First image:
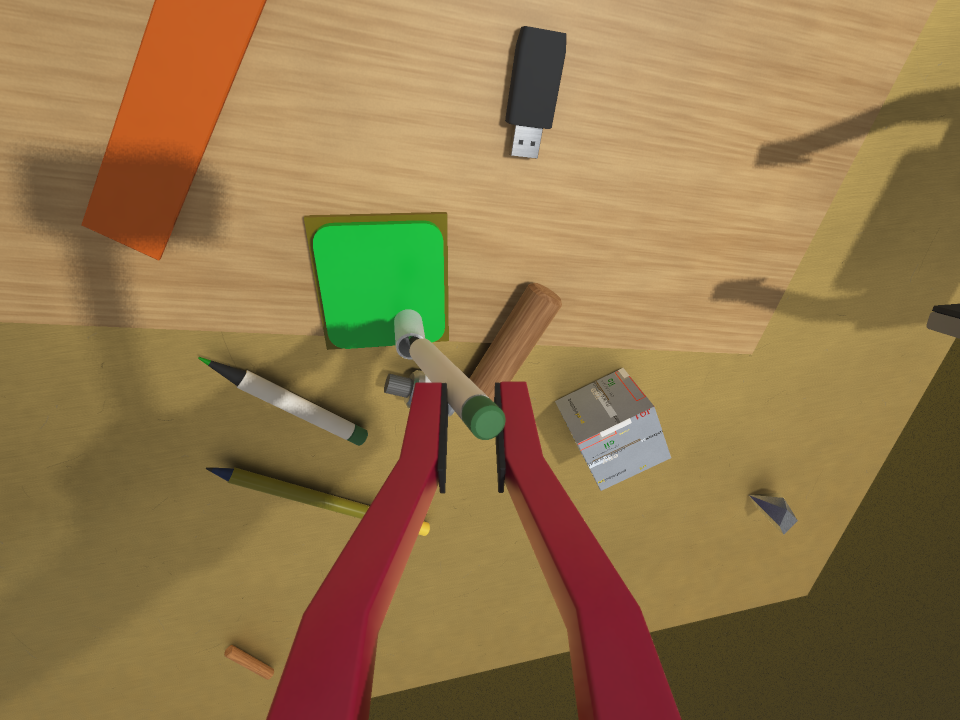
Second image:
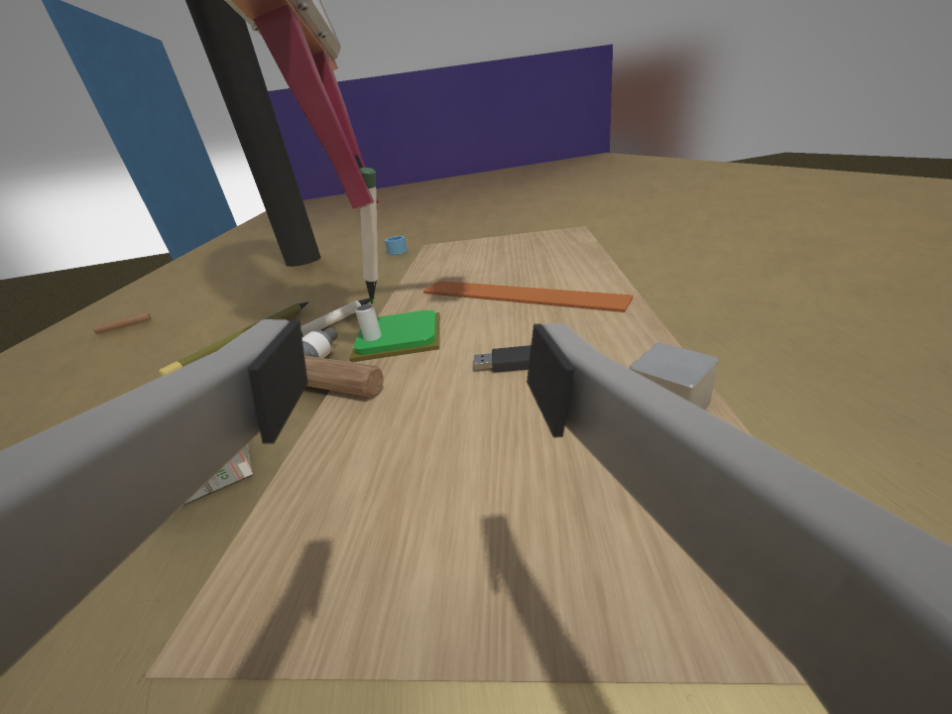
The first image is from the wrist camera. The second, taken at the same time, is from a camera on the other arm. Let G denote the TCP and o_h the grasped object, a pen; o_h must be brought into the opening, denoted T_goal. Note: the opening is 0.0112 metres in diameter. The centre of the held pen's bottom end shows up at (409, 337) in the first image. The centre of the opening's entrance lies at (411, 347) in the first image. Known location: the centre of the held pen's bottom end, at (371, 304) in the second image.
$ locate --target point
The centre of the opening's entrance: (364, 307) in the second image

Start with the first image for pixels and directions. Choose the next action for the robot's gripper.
Tilt the pen's rear end 11° left and 14° away from the camera, pivoting on its leading end. Move the pen 6.1 mm away from the camera. Then push it straight in.
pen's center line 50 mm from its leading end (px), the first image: (442, 373)
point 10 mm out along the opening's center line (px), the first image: (412, 358)
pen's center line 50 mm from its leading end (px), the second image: (369, 238)
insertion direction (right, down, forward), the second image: [0.13, 0.86, 0.49]
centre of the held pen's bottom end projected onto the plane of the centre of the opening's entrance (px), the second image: (372, 306)
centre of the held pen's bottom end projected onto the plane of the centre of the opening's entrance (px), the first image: (409, 335)
